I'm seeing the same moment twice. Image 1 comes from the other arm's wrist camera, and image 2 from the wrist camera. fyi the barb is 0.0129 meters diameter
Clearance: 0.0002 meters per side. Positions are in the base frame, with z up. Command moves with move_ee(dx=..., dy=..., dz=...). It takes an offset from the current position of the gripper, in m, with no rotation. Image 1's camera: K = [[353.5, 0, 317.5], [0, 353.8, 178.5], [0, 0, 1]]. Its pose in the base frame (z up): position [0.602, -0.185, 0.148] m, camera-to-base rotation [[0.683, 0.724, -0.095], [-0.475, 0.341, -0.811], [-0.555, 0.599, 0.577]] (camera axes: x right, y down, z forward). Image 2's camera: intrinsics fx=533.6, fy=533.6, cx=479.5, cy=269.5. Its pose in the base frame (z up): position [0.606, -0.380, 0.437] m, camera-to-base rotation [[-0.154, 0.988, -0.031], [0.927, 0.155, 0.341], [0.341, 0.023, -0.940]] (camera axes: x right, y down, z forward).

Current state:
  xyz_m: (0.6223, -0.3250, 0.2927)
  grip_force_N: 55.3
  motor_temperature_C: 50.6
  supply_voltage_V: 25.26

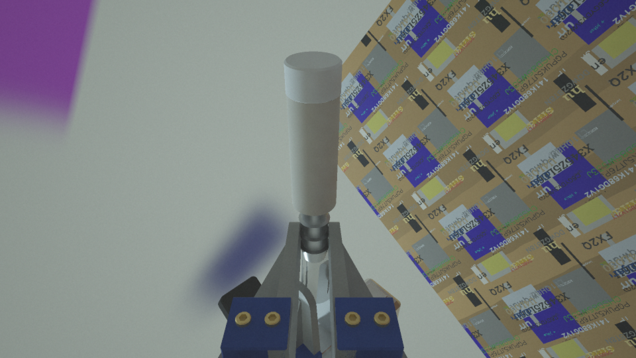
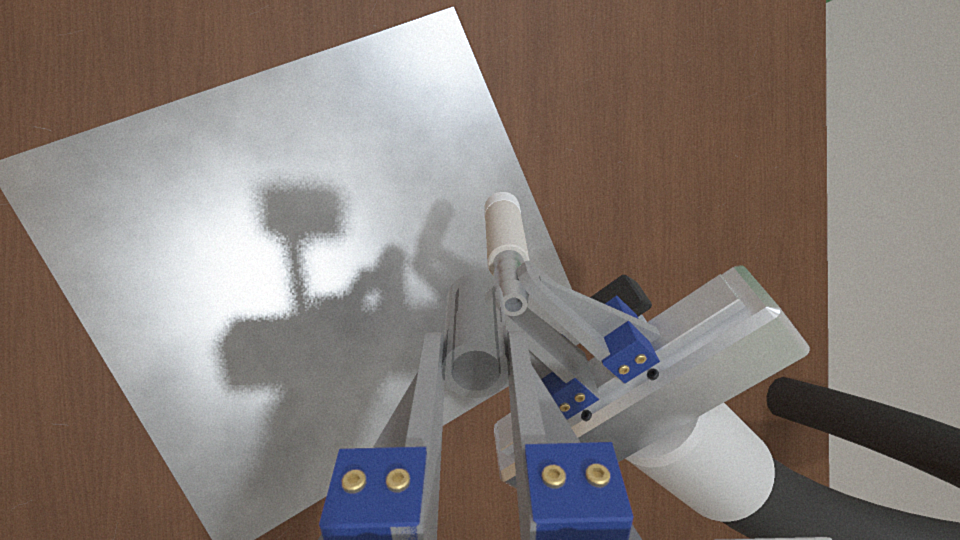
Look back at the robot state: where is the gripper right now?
(0.6223, -0.3250, 0.2927)

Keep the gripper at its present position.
move_ee(dx=0.0000, dy=0.0000, dz=0.0000)

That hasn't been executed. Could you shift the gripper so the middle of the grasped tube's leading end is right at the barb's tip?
move_ee(dx=0.0008, dy=0.0188, dz=-0.0102)
